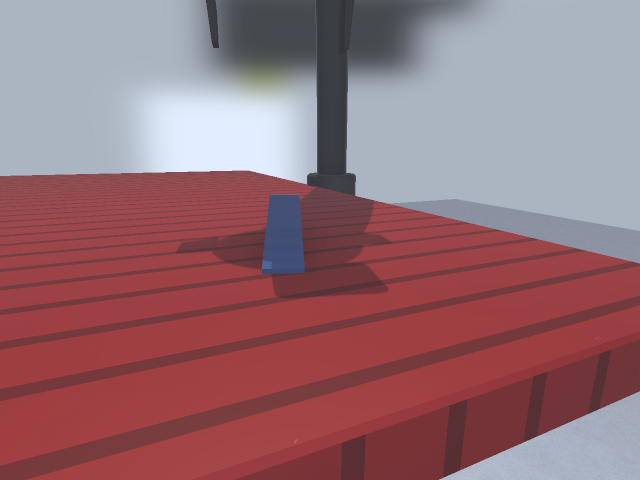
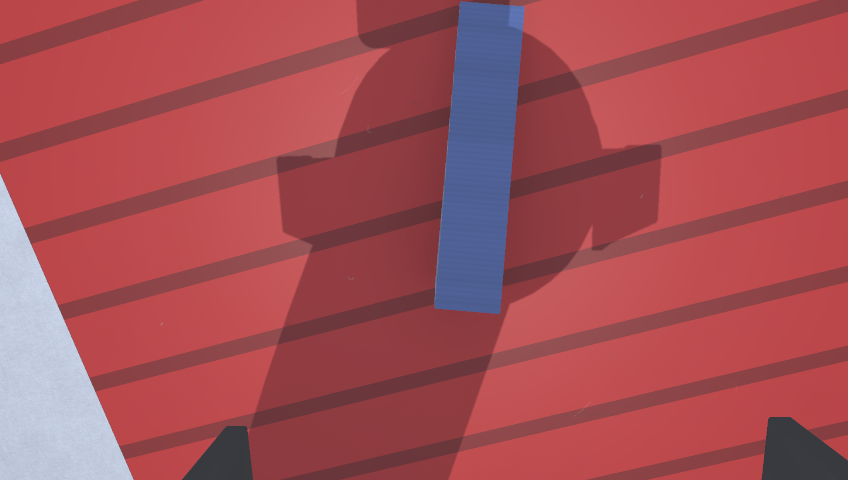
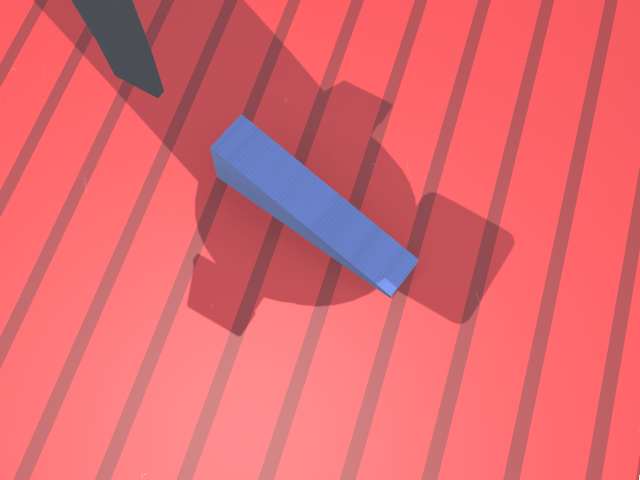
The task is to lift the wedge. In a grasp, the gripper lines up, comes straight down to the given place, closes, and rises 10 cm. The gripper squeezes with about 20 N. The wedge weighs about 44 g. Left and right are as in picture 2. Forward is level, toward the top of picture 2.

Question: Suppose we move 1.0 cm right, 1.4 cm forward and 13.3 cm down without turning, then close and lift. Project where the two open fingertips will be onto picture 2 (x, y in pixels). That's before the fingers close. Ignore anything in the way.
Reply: [379, 240] and [607, 234]

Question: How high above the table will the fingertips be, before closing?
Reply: 1.0 cm

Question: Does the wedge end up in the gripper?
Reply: Yes

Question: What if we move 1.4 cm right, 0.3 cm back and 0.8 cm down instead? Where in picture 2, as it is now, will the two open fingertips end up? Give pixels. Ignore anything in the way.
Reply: [334, 462] and [810, 455]

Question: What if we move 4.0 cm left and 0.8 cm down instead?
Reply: [65, 446] and [531, 439]

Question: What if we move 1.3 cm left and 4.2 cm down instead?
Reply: [256, 372] and [618, 365]
